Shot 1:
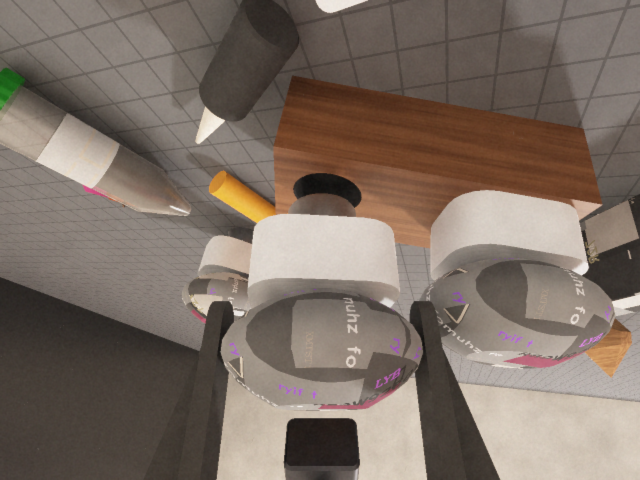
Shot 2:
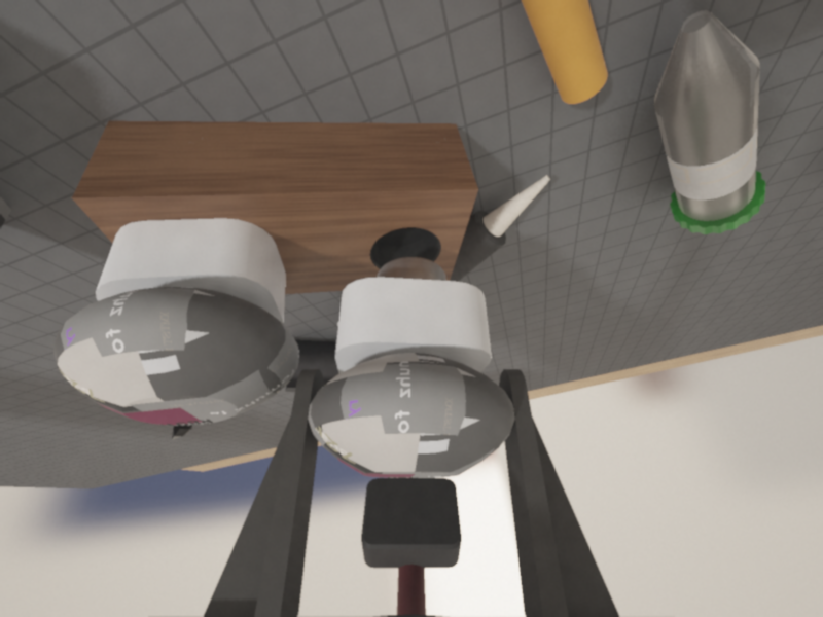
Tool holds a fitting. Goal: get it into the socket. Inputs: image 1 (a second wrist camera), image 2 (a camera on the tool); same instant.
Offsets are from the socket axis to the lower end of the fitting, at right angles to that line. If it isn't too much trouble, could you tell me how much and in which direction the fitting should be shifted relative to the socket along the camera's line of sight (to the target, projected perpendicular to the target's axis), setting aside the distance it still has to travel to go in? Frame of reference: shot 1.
2.1 mm away from the camera
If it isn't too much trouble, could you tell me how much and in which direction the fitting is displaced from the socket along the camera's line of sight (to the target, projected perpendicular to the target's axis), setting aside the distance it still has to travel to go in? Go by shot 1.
2.1 mm toward the camera
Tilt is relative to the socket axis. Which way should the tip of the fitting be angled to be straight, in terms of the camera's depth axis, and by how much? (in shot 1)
Toward the camera, 2°
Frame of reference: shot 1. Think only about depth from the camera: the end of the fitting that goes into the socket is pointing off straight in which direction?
Away from the camera
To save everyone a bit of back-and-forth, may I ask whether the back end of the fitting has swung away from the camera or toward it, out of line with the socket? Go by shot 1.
Toward
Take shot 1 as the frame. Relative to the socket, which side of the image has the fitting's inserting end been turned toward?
Left
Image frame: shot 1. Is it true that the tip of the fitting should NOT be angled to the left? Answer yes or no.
yes
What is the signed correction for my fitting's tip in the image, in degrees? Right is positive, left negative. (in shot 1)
8°
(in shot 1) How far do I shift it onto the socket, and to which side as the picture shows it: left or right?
0.9 mm to the right
